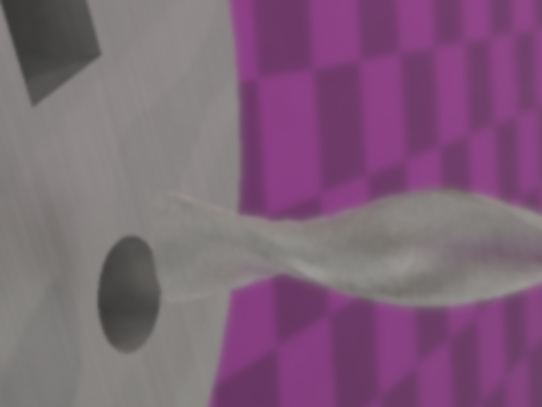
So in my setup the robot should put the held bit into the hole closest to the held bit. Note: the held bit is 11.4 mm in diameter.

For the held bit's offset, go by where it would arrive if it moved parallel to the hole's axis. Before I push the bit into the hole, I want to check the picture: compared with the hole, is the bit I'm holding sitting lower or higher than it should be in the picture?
higher

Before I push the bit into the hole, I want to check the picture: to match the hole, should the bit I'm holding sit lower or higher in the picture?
lower

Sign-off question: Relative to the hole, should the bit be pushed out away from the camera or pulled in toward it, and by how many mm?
Out away from the camera, 5.1 mm
